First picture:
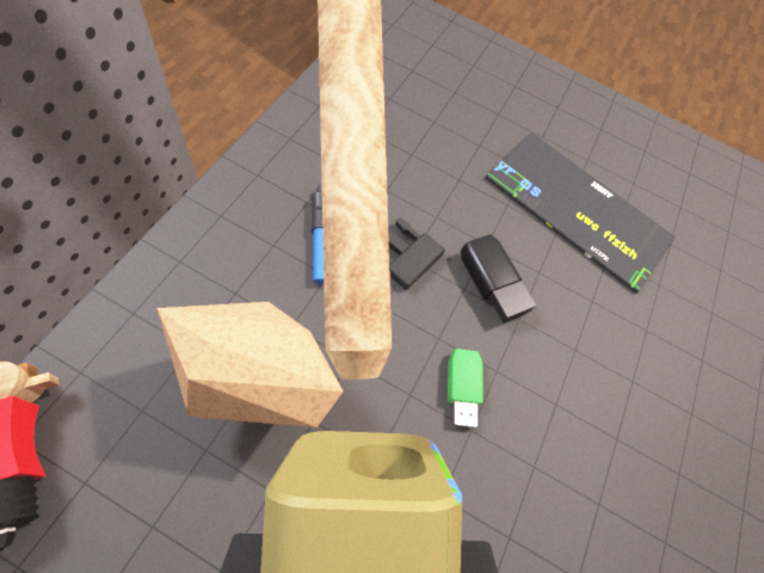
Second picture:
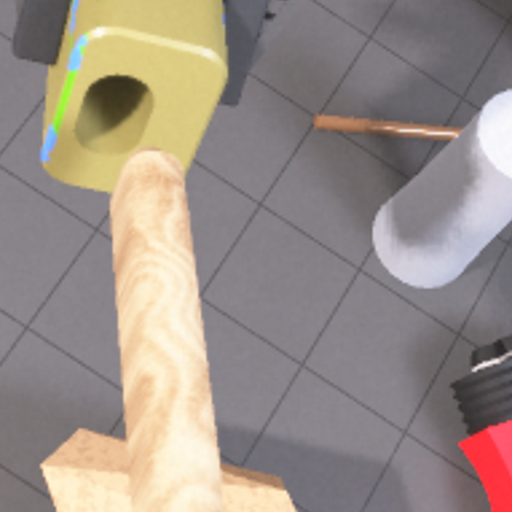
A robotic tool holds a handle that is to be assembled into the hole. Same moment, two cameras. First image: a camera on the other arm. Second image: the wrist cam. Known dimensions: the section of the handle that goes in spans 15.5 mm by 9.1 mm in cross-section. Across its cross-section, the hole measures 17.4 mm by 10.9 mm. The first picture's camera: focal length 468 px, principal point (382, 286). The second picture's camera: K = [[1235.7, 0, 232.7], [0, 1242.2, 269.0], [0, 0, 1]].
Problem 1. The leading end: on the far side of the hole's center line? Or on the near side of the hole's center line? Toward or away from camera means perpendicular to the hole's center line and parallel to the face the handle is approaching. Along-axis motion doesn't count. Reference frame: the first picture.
near side

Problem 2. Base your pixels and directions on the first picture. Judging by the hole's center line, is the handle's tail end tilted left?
yes

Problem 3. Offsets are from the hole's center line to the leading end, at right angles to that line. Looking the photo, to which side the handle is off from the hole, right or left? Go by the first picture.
Left

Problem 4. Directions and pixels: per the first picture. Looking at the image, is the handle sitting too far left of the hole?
Yes
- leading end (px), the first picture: (360, 375)
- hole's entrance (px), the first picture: (386, 459)
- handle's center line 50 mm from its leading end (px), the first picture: (351, 40)
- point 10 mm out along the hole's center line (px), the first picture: (389, 390)
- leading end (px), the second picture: (144, 168)
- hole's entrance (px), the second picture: (113, 116)
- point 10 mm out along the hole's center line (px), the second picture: (112, 161)
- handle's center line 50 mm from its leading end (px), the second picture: (172, 456)
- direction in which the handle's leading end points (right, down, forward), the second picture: [-0.12, -0.77, 0.63]
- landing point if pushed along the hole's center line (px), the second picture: (144, 112)
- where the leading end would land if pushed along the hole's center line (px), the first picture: (356, 463)
